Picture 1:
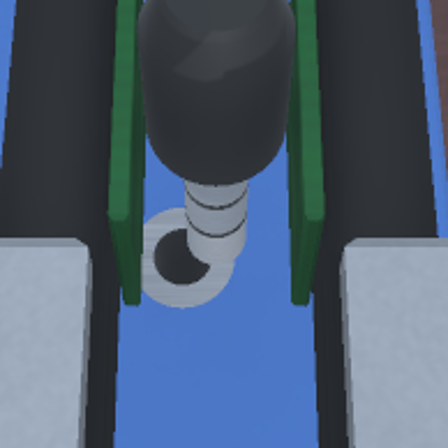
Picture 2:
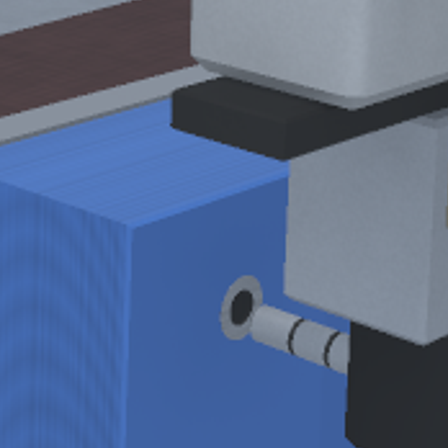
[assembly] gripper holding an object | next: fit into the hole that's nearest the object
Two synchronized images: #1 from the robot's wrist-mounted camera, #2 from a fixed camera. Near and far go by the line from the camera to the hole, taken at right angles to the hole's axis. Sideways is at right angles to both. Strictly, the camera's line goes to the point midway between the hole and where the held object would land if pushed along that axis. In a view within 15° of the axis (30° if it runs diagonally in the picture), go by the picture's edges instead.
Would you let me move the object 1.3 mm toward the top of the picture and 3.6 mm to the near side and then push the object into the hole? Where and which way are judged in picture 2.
No. That move goes the wrong way. Move the object 1.3 mm toward the top of the picture and 3.6 mm to the far side. Then slide it straight in.
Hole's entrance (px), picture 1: (182, 256)
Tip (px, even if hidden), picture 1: (216, 239)
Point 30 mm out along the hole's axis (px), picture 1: (176, 146)
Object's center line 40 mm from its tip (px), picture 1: (216, 69)
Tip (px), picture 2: (257, 321)
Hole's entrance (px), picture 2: (241, 307)
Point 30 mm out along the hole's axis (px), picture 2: (382, 359)
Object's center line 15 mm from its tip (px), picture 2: (327, 347)
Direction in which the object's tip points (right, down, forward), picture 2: [-0.69, -0.13, 0.71]
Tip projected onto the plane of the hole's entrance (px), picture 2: (228, 310)
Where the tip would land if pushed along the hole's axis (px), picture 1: (216, 260)
